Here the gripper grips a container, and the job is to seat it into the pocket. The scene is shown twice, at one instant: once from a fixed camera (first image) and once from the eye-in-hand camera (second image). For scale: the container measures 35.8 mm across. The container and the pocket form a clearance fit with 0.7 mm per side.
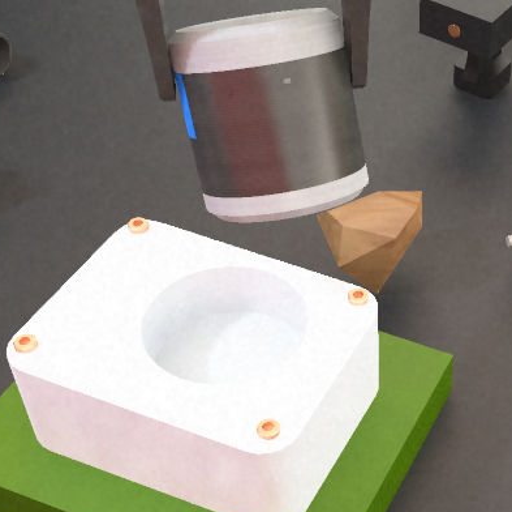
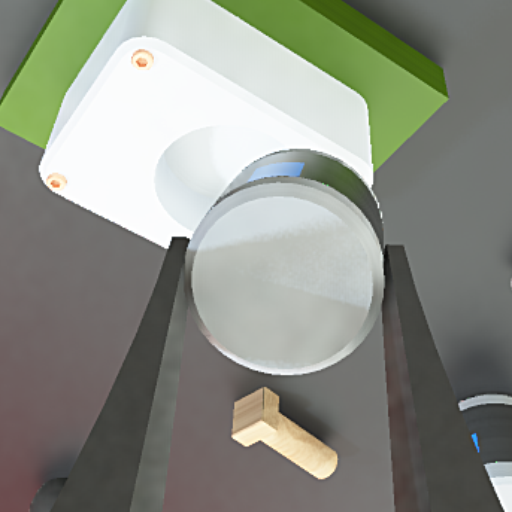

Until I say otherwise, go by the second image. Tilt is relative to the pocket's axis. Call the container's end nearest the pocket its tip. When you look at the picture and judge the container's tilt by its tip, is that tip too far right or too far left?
The tip is too far right.
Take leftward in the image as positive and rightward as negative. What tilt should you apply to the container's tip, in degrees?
6°
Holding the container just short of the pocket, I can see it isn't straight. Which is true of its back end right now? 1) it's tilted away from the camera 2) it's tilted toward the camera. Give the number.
2
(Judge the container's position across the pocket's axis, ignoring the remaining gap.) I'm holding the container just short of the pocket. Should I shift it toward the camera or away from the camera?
I should shift it away from the camera.
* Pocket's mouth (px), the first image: x=225, y=322
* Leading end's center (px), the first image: x=290, y=201
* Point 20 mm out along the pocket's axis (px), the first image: x=216, y=258
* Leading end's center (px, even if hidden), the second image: x=300, y=228
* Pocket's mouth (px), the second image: x=229, y=186
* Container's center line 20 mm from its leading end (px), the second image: x=291, y=253
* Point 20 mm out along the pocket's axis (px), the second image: x=223, y=242
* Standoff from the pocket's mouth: 25 mm
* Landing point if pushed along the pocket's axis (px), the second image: x=301, y=156
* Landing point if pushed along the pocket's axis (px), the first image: x=297, y=283
